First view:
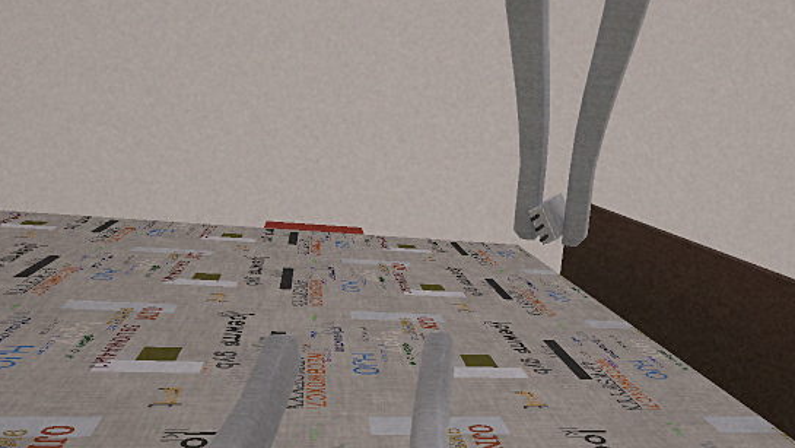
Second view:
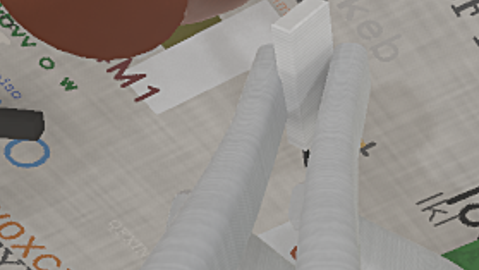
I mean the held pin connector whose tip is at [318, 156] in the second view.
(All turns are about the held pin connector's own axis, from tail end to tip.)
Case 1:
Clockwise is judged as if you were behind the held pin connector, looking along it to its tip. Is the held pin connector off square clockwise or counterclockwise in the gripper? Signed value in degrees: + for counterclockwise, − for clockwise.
-30

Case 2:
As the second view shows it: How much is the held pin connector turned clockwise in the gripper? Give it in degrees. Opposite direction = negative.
30
